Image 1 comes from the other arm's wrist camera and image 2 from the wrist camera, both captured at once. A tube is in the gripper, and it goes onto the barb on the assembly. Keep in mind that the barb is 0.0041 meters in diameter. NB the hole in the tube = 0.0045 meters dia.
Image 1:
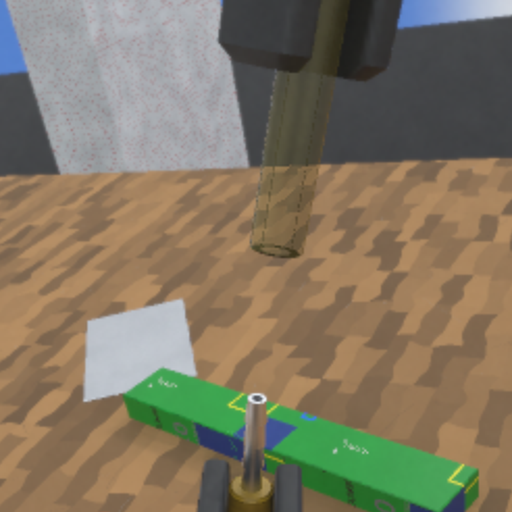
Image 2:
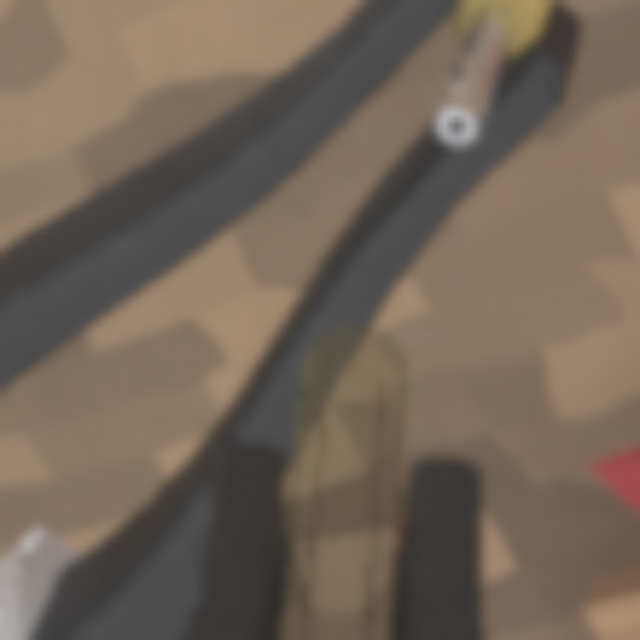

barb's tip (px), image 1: (257, 398)
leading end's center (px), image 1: (275, 251)
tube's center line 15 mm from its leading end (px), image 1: (294, 143)
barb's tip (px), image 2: (456, 126)
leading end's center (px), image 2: (356, 366)
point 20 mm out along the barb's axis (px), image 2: (410, 250)
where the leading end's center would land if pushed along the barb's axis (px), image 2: (428, 174)
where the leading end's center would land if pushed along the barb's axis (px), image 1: (264, 416)

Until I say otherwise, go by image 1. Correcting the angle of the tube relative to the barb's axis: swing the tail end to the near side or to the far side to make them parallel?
near side

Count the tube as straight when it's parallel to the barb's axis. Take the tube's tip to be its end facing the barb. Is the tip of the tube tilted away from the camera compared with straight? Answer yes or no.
no

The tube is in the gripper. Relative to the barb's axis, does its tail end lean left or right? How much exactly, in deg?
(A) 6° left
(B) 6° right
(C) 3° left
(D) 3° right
B

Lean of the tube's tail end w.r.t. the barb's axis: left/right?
right

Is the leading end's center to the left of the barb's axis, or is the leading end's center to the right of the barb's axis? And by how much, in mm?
1 mm right

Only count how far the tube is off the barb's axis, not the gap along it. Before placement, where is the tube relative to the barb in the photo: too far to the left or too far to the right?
It's too far to the right.

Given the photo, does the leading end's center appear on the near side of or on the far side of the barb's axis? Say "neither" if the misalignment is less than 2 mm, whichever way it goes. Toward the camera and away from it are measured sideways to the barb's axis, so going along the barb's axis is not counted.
near side

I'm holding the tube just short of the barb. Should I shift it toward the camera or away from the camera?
I should shift it away from the camera.

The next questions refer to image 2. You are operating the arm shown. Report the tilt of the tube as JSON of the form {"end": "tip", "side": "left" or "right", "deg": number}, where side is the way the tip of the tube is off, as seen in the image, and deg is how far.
{"end": "tip", "side": "left", "deg": 9}

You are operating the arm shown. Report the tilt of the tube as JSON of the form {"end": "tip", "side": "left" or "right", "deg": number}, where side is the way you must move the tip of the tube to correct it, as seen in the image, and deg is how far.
{"end": "tip", "side": "right", "deg": 9}
